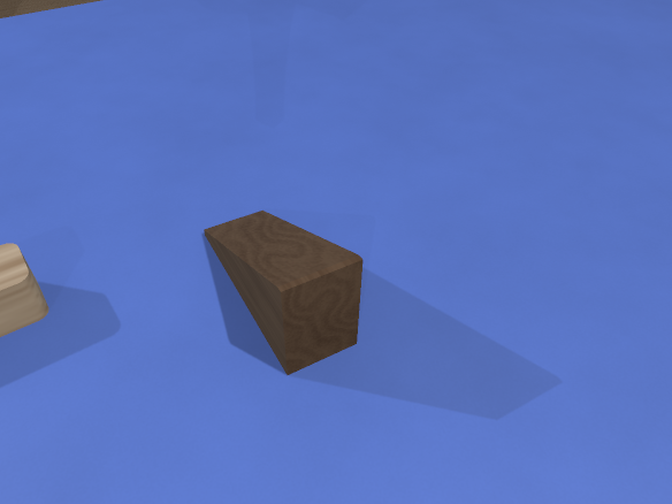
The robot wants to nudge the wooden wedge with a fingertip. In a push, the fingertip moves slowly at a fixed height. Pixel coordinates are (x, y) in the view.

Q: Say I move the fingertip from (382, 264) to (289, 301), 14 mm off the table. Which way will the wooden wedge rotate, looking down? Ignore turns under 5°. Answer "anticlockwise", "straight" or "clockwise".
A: clockwise
